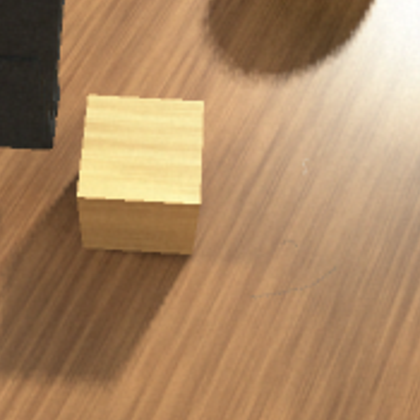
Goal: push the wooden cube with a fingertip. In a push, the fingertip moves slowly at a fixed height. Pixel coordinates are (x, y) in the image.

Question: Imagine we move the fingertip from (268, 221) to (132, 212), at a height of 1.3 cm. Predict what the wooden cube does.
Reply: It slides, and turns clockwise by about 25° (seen from above).
